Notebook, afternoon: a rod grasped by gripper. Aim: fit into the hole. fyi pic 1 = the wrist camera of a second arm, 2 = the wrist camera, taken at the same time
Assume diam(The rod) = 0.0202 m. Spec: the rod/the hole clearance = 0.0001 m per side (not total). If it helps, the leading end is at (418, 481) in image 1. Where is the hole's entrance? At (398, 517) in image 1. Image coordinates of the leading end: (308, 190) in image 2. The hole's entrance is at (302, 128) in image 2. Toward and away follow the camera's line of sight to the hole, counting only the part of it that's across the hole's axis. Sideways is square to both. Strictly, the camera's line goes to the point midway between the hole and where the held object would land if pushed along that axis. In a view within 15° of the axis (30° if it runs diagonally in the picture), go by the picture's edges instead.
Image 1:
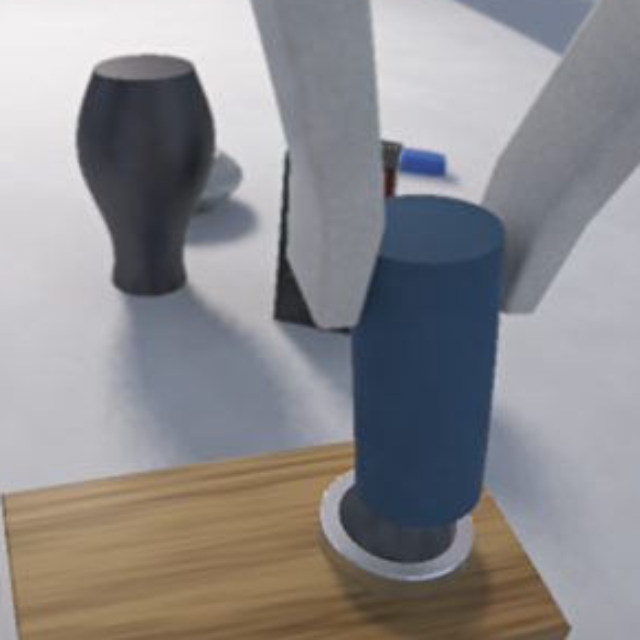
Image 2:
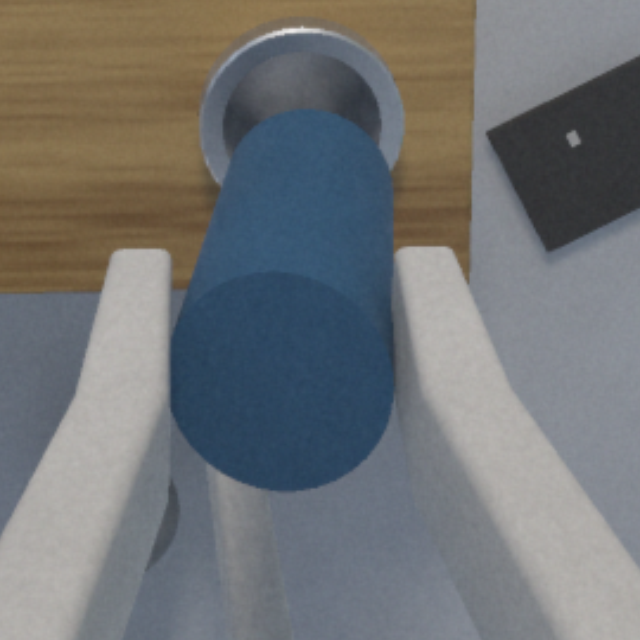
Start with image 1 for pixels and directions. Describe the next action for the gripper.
Swing the rod's tail end 9 degrees right, pivoting on its leading end. Move the rod 1.7 mm left and 2.7 mm away from the camera. Then push it straight in.
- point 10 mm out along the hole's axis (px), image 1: (409, 473)
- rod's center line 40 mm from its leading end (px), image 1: (424, 248)
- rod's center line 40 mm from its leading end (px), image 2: (281, 363)
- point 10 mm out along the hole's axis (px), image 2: (308, 161)
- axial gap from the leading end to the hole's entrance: 11.2 mm
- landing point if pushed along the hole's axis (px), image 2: (301, 151)
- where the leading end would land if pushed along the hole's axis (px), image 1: (405, 530)
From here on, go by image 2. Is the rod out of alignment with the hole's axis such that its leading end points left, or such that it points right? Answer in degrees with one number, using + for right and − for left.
8
